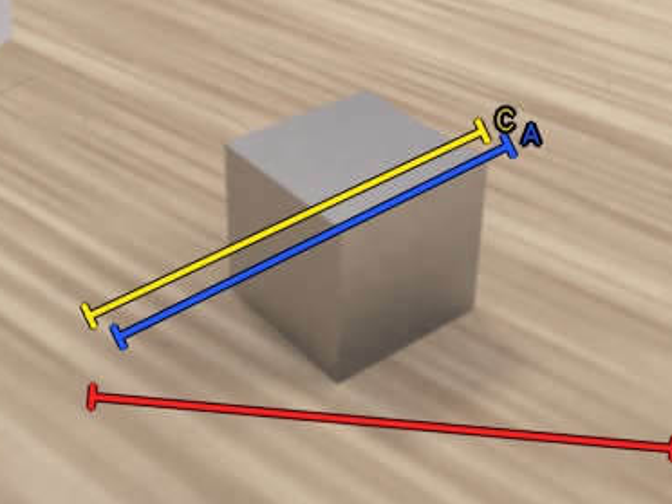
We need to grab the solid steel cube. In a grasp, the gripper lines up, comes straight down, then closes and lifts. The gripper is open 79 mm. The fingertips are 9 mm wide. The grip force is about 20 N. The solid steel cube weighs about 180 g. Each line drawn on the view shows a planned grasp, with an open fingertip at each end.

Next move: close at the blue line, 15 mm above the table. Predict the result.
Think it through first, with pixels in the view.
Open fingertips: (118, 337) and (508, 145)
Way in: clear.
The fingers overlap it by 13 mm from their tips.
Width at the pads: 28 mm
Once gripped, the pads press on it head-on.
Weight: about 180 g
Center of mass: (352, 228), 0 mm horizontally from the middle of where it's gripped
The pads can hold that.
Answer: It's held firmly, and lifts cleanly.
